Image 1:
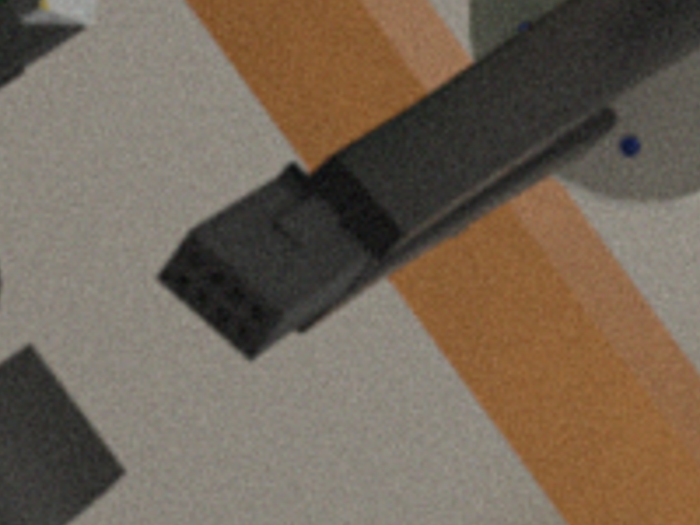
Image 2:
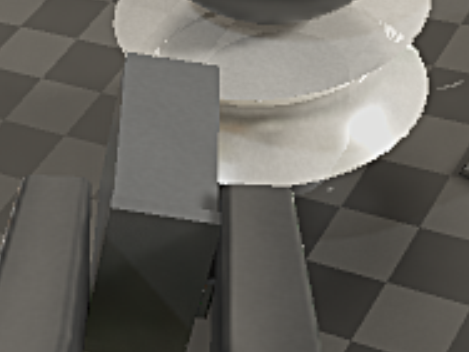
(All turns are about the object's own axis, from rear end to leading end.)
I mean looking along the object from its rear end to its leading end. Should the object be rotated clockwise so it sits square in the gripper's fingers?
No

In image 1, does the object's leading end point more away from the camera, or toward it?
Toward

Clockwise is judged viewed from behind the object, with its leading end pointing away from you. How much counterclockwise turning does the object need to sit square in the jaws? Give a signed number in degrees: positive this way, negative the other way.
8.2

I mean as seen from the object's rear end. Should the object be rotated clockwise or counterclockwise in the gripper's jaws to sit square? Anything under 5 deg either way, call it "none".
Counterclockwise
